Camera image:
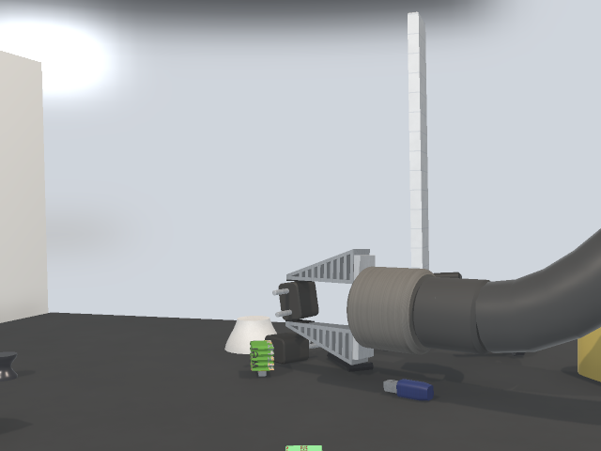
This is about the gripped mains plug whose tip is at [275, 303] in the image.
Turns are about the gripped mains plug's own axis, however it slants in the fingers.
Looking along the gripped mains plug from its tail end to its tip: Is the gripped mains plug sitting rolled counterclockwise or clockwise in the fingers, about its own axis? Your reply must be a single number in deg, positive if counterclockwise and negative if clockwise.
-8.8
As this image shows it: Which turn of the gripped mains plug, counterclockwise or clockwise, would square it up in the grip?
clockwise
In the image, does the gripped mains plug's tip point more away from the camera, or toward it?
toward
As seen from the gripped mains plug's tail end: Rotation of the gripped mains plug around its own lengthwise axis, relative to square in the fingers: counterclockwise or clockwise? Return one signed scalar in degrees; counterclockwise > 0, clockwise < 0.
-8.8
